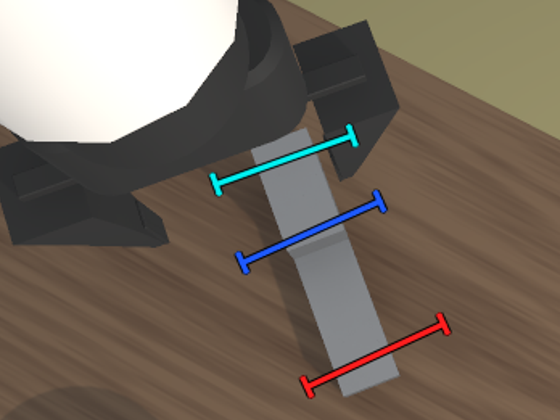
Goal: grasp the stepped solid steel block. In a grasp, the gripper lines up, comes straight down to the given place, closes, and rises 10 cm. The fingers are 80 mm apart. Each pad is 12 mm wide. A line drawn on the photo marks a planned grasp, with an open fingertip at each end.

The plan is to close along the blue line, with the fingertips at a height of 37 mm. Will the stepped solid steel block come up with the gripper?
Yes.
